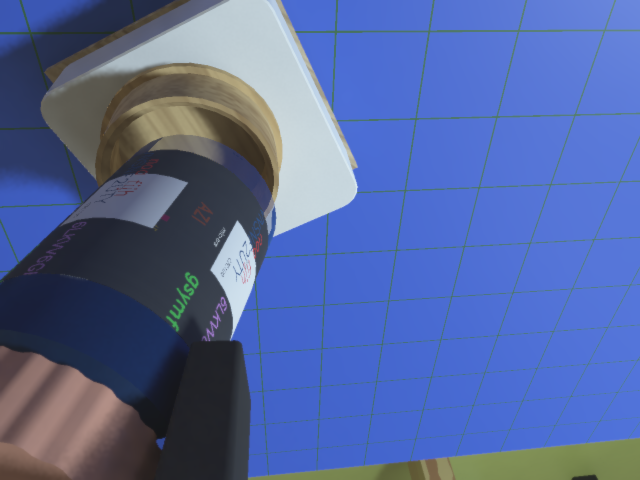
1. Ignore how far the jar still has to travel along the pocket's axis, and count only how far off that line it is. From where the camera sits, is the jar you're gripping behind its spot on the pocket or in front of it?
In front

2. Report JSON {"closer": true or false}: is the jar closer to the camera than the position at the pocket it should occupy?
{"closer": true}

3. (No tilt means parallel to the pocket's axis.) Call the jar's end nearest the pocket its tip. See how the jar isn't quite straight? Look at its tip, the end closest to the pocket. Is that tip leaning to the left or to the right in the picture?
Right

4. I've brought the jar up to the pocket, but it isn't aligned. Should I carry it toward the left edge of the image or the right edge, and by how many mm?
The left edge, 3.9 mm
